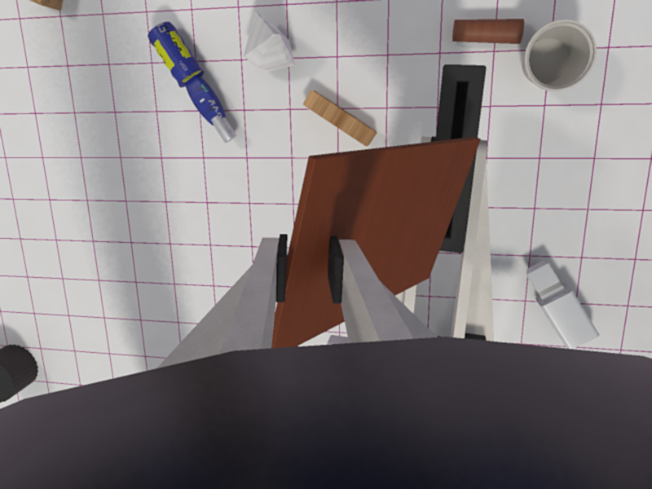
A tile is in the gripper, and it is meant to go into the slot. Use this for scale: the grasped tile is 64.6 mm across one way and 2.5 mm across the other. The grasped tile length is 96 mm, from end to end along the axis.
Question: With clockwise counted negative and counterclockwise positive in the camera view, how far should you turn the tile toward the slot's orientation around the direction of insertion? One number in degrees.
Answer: +15°
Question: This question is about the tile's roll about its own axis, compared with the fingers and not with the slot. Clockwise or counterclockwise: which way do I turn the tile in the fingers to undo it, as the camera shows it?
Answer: counterclockwise
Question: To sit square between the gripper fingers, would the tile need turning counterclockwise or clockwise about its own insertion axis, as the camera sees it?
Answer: Counterclockwise
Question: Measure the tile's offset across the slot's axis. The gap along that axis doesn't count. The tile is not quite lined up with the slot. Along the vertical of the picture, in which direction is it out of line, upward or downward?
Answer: Downward
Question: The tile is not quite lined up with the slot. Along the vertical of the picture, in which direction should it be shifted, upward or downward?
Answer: Upward
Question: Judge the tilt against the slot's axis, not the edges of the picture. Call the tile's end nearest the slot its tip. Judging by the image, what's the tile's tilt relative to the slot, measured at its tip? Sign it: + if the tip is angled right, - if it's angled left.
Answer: 28°
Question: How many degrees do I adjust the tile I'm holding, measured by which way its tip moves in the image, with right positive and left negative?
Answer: -28°
